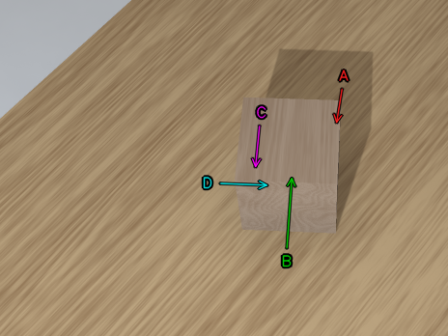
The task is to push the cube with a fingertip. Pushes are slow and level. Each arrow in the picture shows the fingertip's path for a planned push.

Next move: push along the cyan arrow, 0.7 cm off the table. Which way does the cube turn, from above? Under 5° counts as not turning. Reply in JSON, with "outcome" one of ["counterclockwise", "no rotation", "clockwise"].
{"outcome": "no rotation"}
